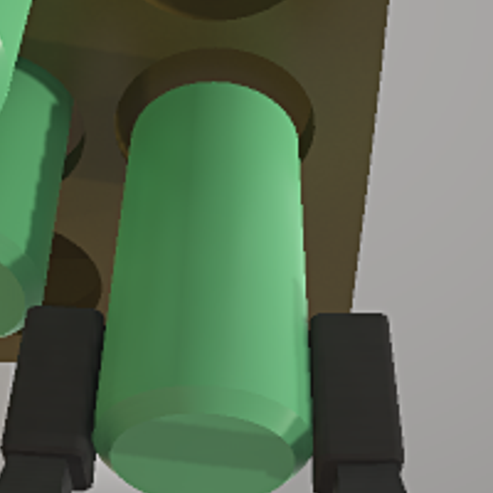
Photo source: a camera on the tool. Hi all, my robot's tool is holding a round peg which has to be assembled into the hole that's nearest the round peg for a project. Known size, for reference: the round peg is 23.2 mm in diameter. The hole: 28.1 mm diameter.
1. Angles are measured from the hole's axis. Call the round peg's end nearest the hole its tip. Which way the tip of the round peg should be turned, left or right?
It should be turned to the left.
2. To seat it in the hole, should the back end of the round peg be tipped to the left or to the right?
right
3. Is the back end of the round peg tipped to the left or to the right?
left
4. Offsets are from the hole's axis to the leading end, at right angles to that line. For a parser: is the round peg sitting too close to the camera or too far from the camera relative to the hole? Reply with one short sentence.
It is too far from the camera.
